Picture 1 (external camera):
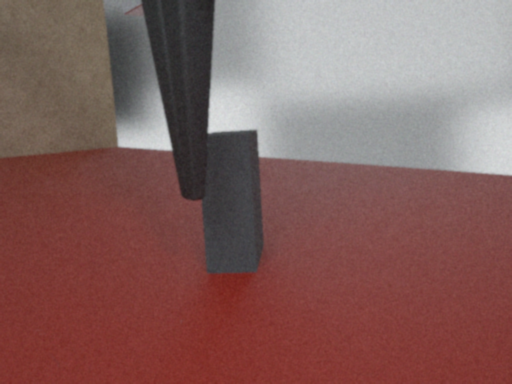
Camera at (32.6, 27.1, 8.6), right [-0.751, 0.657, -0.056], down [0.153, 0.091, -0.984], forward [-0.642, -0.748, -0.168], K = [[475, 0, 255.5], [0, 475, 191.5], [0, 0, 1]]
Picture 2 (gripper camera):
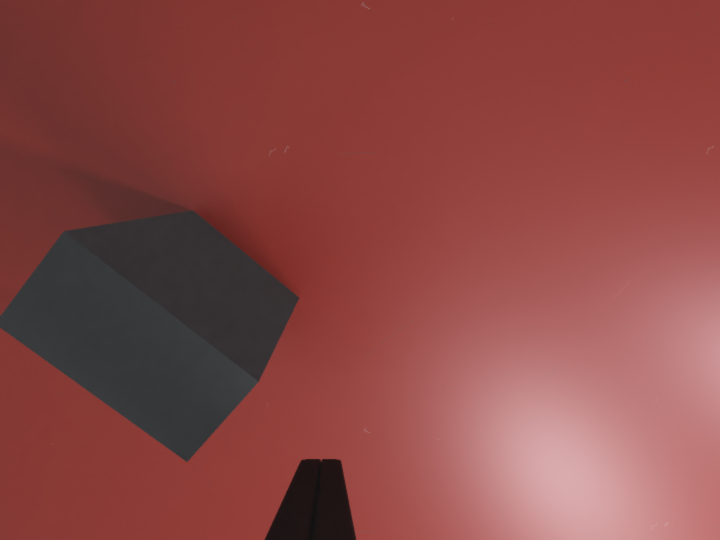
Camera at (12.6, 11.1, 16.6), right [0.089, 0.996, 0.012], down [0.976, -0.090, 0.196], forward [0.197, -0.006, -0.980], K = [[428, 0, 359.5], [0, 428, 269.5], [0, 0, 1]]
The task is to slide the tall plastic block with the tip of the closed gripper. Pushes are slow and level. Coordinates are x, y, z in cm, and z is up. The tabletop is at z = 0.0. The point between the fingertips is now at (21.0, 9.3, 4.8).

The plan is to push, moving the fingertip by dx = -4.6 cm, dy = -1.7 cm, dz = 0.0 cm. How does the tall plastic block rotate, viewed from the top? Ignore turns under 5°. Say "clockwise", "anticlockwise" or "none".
anticlockwise

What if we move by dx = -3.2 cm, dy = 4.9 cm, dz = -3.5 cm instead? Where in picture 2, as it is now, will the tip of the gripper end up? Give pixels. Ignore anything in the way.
(450, 318)

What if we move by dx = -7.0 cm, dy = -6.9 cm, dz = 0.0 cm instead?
(47, 265)
